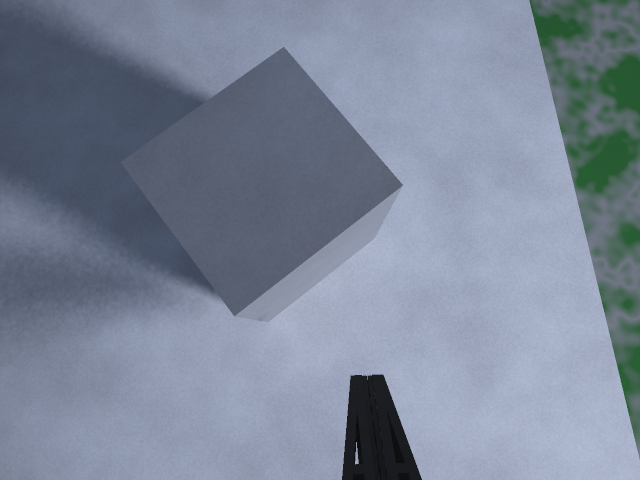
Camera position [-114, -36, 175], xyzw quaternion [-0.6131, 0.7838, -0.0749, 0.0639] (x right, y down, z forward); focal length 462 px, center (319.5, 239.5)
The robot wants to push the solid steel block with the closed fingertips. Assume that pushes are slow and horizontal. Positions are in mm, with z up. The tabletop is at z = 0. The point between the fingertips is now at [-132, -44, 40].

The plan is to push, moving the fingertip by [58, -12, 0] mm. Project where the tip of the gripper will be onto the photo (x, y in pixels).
[354, 186]

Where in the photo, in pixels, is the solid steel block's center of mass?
[274, 208]

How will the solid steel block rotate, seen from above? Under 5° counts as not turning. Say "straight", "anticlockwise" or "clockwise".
anticlockwise
